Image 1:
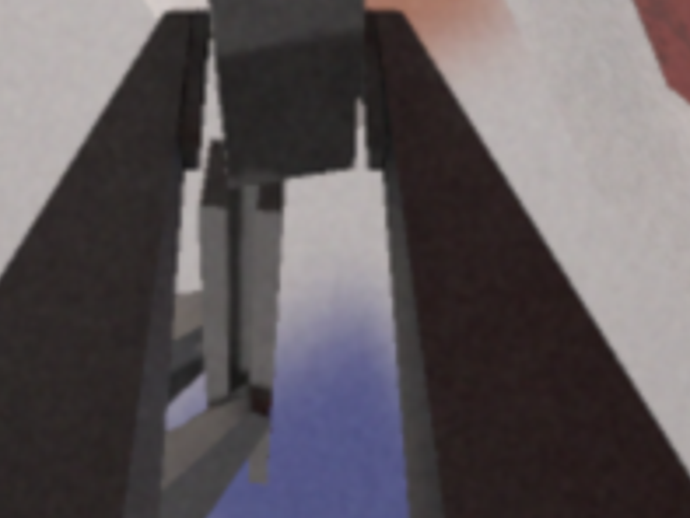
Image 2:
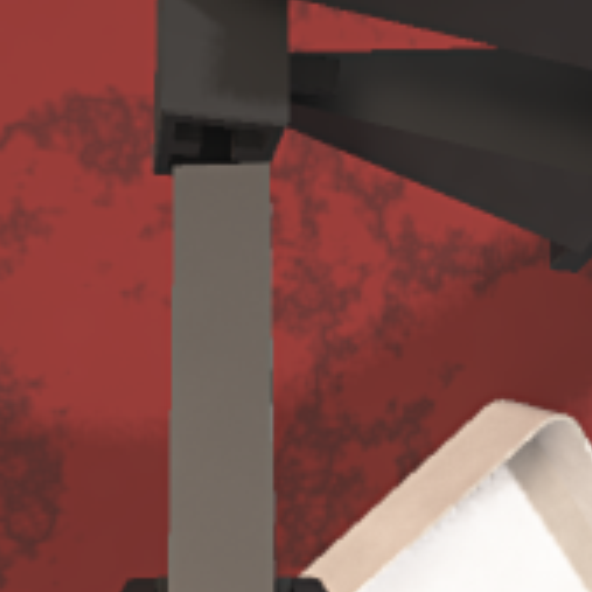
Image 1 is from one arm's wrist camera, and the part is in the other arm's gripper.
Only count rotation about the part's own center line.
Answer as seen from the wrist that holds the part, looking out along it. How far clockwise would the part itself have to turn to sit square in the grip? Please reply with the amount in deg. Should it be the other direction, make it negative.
4
